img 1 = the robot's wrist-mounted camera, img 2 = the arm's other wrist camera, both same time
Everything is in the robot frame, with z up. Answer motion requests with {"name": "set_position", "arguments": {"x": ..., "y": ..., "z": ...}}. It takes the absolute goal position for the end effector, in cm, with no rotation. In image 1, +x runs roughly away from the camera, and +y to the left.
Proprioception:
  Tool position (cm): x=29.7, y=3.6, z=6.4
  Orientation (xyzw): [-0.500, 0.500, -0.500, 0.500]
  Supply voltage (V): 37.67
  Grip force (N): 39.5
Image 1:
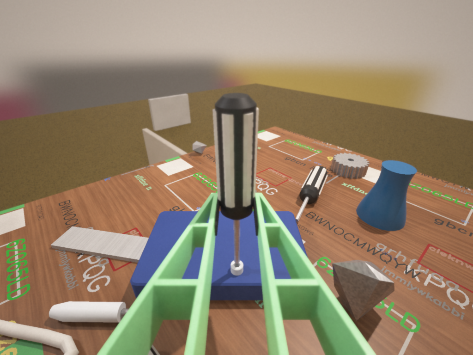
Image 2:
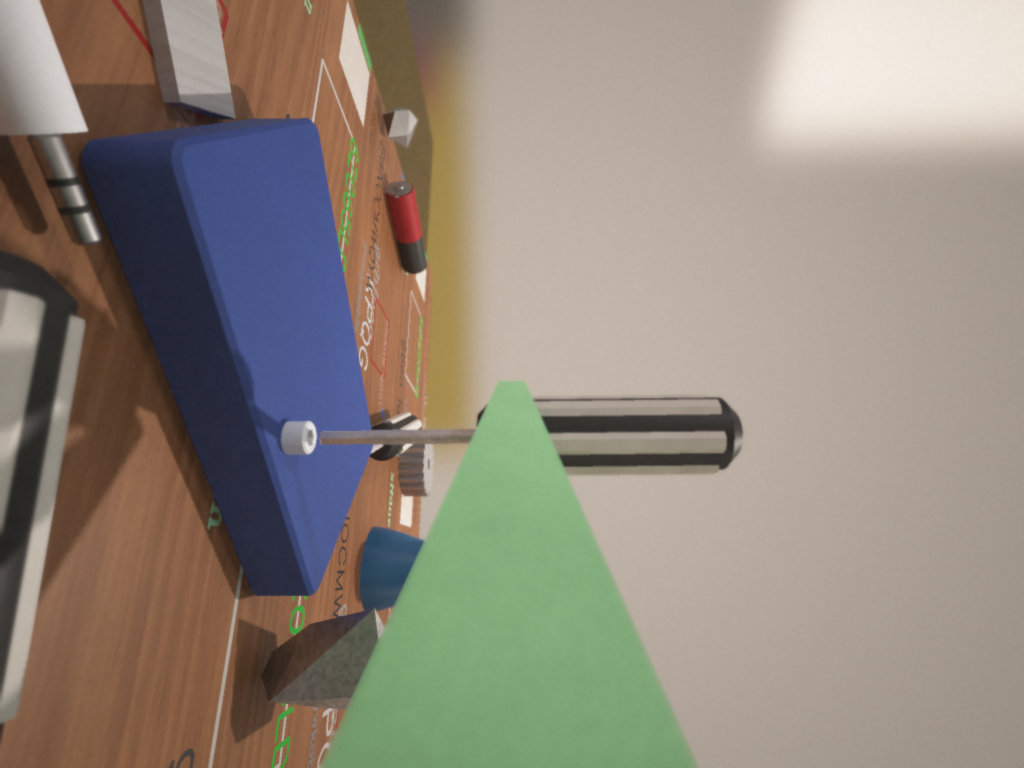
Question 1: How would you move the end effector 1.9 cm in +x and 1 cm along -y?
{"name": "set_position", "arguments": {"x": 31.6, "y": 2.6, "z": 6.4}}

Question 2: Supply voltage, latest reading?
37.67 V
